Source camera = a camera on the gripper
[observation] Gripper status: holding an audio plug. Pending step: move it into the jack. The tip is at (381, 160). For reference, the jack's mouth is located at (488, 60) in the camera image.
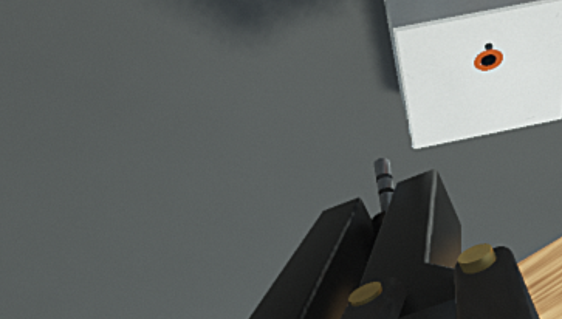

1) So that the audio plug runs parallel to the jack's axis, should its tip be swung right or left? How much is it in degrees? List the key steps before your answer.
Tip at (381, 160)
10 mm back along its center line: (387, 200)
If it were straight, that would be at (388, 198)
The difference has a component of 2.0 px left
At about 4.68 px/mm, that's 2.0 / 4.68 = 0.4 mm
Its tail end leans asin(0.4 / 10) = 2° that way, so its tip points right
Answer: left, 2°
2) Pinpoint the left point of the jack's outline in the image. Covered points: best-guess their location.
(480, 62)
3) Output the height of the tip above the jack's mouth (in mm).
21.8 mm
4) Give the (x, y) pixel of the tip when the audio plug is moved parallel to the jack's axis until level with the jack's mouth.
(366, 86)
